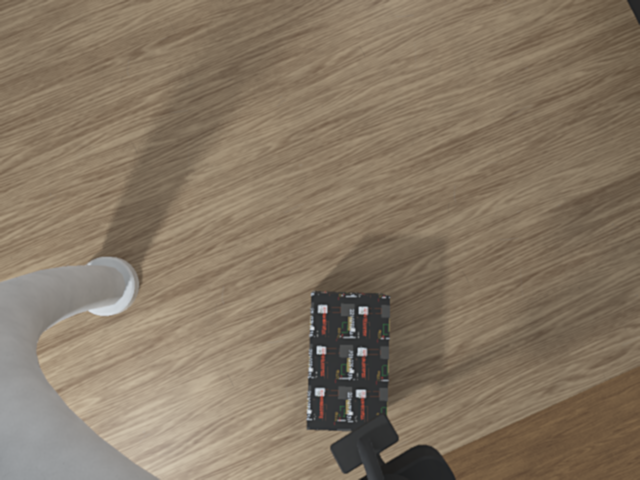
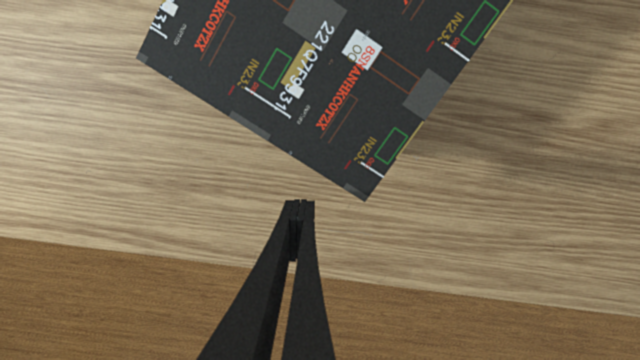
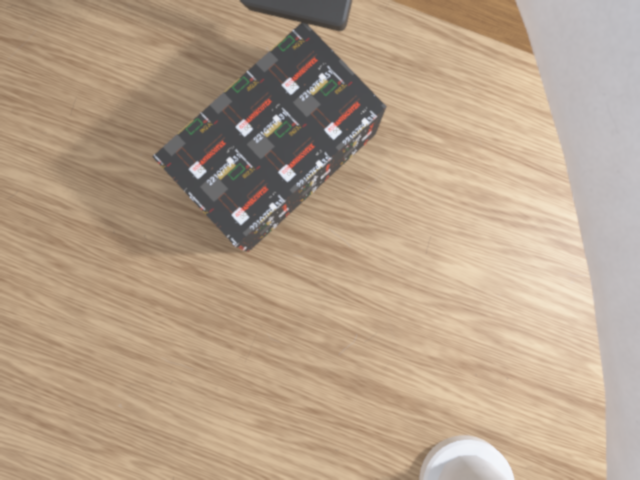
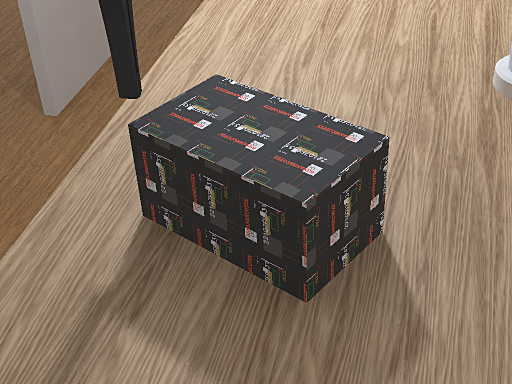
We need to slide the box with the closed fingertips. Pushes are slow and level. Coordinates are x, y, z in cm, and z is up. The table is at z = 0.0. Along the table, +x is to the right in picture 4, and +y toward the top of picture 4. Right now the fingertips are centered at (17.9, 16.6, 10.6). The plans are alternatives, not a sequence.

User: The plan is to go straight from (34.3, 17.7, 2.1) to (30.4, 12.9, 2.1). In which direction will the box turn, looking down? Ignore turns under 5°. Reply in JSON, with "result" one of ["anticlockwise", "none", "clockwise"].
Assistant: {"result": "clockwise"}

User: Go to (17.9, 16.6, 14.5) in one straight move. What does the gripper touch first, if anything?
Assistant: Nothing

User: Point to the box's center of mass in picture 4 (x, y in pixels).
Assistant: (257, 178)

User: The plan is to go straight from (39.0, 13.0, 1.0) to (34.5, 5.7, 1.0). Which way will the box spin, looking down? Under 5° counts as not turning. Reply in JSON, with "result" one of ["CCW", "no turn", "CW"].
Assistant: {"result": "CW"}

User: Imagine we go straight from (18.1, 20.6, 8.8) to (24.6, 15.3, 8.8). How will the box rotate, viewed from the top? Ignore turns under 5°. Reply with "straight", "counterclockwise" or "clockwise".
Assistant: straight

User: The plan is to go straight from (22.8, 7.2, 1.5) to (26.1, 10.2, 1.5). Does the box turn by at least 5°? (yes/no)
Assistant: no
